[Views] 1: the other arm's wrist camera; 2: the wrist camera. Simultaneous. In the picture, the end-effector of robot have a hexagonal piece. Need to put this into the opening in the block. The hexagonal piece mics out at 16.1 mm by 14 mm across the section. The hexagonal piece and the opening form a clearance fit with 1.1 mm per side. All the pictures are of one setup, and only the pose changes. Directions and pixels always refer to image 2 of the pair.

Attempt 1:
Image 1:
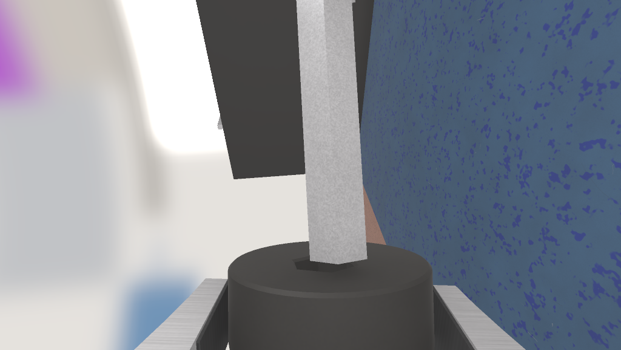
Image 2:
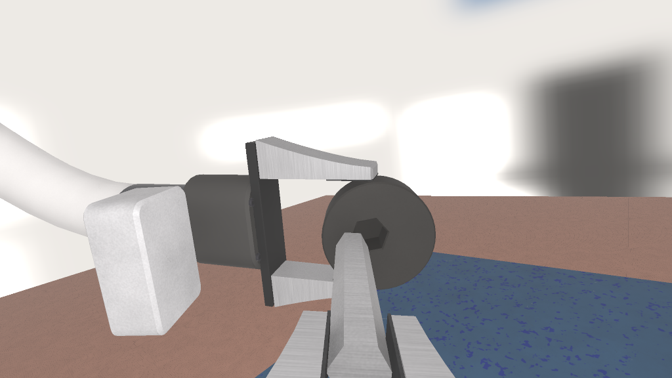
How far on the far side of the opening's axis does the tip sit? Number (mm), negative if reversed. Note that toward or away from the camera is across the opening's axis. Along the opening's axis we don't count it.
2.9
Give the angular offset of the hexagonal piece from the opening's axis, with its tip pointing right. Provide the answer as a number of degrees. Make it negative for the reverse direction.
-0.6
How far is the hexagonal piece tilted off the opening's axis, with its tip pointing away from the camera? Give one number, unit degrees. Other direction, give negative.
2.0
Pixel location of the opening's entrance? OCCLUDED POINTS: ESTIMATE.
[369, 235]
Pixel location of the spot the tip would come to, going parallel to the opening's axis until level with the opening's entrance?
[351, 243]

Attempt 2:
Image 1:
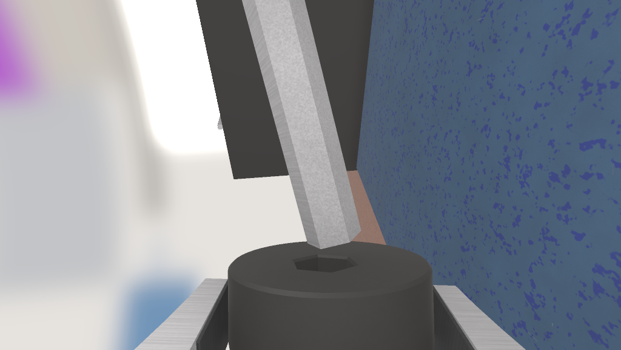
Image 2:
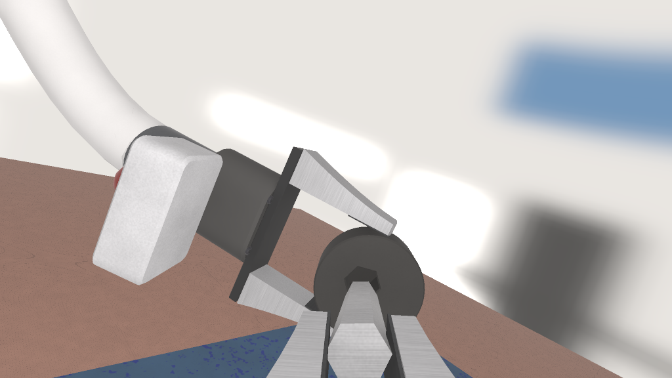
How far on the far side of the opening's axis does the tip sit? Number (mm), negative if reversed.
3.1
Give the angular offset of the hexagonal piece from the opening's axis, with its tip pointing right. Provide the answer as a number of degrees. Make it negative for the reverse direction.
1.0
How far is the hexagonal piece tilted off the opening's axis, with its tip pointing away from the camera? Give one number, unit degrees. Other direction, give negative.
16.0
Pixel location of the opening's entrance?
[362, 284]
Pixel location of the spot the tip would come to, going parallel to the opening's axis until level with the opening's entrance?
[360, 289]

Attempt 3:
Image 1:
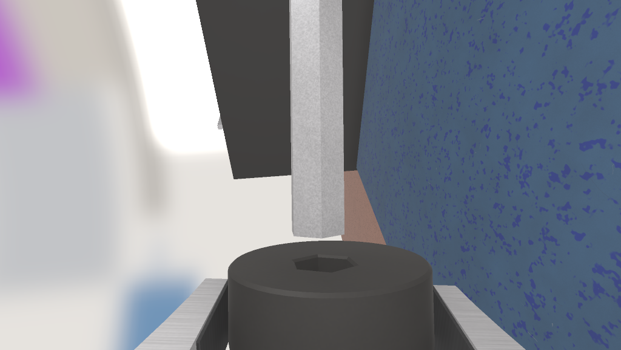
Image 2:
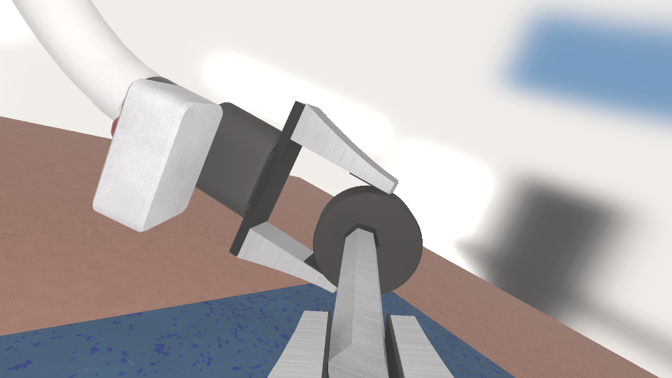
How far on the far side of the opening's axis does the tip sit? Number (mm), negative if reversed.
-2.3
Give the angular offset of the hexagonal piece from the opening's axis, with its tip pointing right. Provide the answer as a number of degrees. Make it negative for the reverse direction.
1.8
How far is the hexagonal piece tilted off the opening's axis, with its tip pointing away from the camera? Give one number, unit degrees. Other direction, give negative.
0.6
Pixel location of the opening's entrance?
[361, 240]
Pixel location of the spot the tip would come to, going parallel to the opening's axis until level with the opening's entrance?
[360, 236]

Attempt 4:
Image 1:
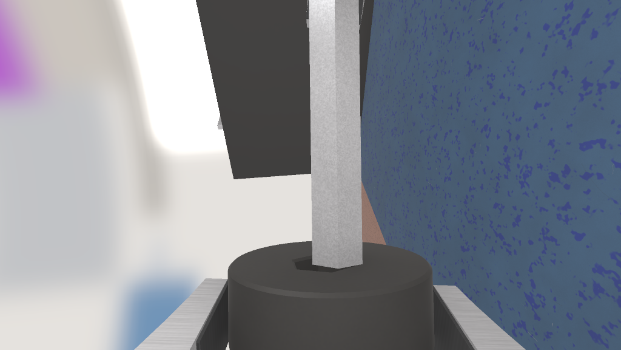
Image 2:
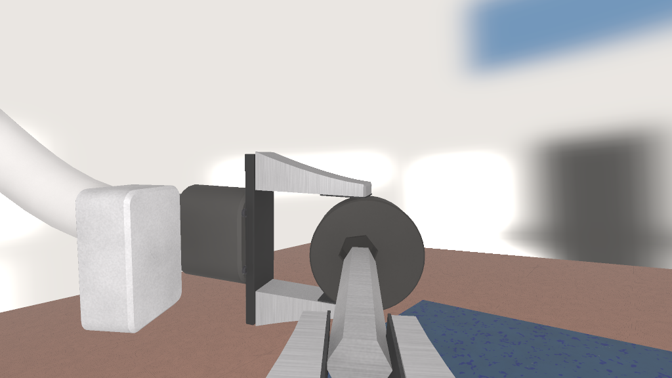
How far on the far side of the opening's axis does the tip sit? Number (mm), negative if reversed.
3.8
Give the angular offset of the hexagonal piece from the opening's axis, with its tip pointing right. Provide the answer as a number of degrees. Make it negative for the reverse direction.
1.1
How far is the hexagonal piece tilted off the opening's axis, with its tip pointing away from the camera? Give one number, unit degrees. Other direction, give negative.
-0.2
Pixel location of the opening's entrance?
[358, 253]
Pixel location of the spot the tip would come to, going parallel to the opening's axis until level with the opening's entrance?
[359, 260]
